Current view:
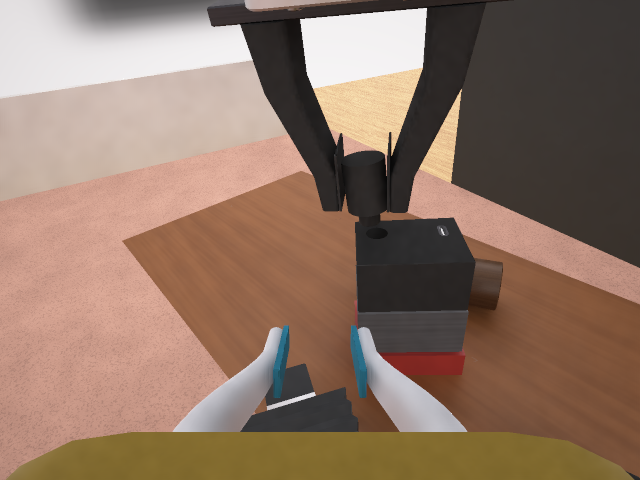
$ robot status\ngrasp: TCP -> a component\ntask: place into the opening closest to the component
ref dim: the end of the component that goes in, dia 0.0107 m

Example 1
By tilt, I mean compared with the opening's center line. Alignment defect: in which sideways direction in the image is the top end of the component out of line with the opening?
Left
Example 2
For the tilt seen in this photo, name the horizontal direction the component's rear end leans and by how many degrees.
Left, 5°
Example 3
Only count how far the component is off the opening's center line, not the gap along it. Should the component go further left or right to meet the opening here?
right
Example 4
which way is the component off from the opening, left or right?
left
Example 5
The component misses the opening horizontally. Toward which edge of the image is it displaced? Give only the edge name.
left
